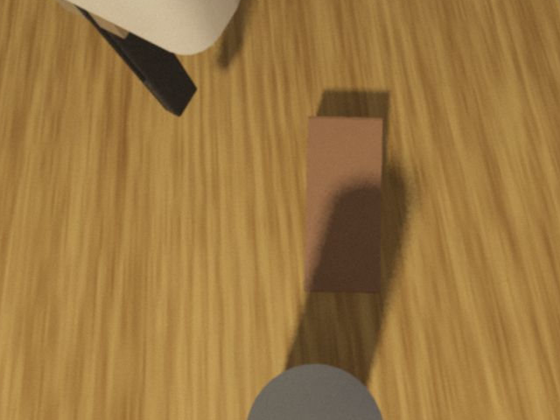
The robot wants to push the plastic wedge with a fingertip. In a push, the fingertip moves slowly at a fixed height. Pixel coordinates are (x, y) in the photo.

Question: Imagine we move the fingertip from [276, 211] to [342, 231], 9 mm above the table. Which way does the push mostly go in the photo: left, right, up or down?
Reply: right

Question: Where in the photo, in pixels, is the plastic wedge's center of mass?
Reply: [342, 186]

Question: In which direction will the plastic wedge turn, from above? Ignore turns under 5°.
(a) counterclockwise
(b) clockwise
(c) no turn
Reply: a
